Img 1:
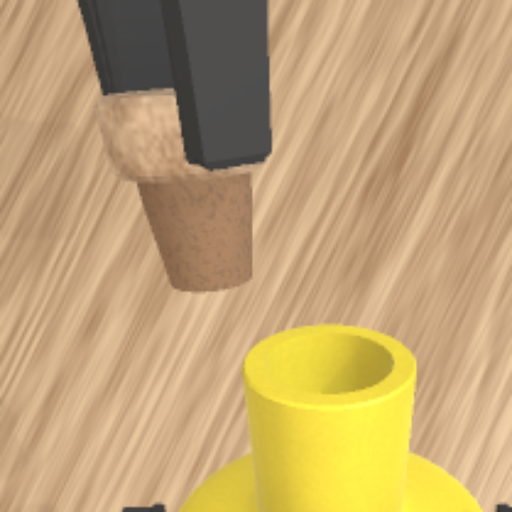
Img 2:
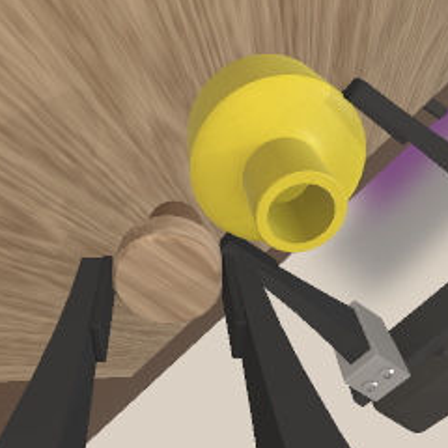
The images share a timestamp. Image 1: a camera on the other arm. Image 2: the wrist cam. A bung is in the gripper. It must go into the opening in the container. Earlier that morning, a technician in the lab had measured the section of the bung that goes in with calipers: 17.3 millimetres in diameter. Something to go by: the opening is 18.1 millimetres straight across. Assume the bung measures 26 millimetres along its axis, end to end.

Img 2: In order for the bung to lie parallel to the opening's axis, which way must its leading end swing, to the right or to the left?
Left
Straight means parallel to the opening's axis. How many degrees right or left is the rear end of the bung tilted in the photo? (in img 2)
4.4° left.
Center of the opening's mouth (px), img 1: x=329, y=360
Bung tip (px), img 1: x=211, y=279
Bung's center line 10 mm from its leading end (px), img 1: x=200, y=214
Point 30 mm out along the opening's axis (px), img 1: x=327, y=97
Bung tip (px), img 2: x=175, y=224
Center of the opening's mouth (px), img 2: x=301, y=214
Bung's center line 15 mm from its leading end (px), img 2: x=170, y=256
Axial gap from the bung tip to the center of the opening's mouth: 1.5 mm
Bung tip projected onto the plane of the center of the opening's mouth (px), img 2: x=175, y=221
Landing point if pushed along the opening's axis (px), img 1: x=213, y=288
